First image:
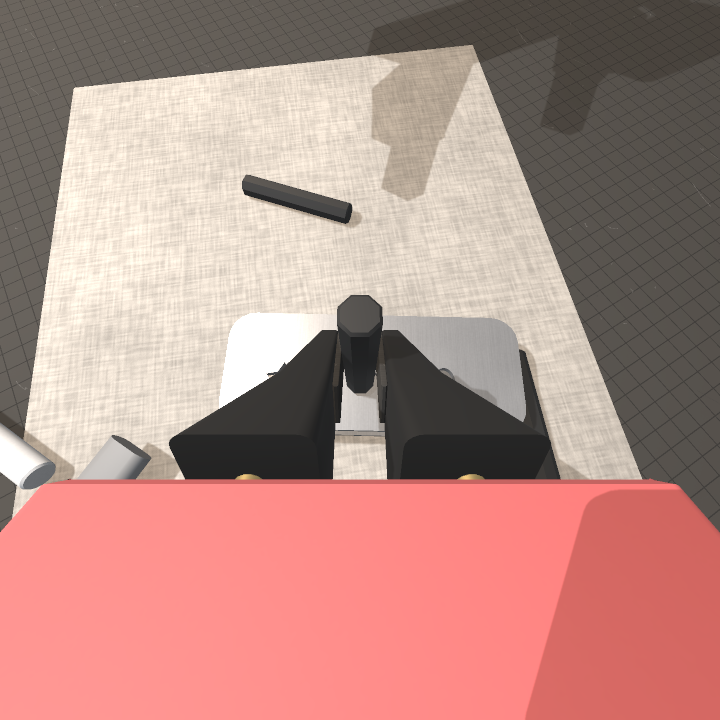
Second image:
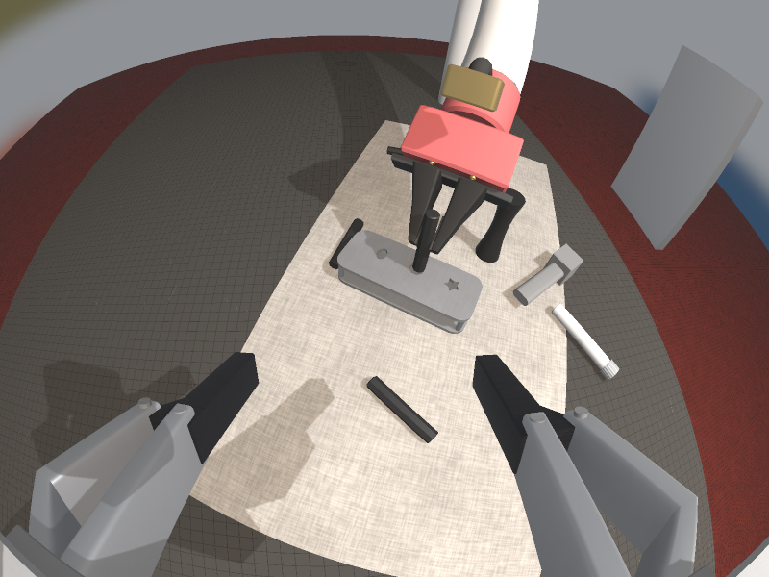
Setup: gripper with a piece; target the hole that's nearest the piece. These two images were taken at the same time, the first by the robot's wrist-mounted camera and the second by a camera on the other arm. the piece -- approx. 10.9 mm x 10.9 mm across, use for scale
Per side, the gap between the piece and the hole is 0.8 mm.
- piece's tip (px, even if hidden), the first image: [360, 381]
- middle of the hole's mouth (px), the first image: [363, 381]
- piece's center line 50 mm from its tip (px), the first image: [359, 336]
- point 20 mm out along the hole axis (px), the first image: [364, 368]
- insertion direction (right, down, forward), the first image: [0.00, 0.31, 0.95]
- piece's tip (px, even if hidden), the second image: [418, 268]
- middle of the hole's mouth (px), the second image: [416, 268]
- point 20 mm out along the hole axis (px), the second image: [420, 254]
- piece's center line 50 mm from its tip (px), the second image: [429, 227]
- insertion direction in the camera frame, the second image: [-0.09, 0.58, 0.81]
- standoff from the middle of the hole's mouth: 1.6 mm
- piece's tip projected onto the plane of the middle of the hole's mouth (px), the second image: [418, 269]
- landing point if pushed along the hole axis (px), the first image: [360, 382]
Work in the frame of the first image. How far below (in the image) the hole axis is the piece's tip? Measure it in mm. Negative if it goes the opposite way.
0.3
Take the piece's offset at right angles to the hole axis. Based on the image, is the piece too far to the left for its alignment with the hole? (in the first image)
Yes
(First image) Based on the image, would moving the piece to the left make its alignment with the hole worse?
Yes
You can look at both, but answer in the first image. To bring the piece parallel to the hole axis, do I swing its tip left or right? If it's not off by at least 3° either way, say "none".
none
